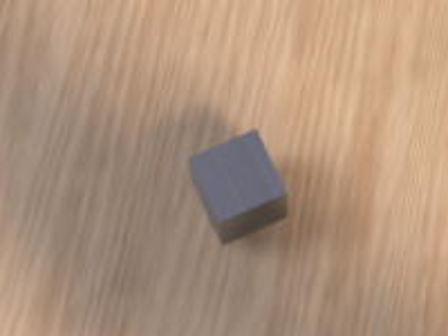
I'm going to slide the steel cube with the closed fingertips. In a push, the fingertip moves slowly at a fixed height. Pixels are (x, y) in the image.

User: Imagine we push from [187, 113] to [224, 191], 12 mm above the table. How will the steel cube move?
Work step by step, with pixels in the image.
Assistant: In the image, it goes mostly down.
The center of mass is at [238, 188].
The push's line passes left of the center of mass.
Pushing down, left of the center of mass, turns it counterclockwise.
Answer: It slides, and turns counterclockwise by about 40° (seen from above).
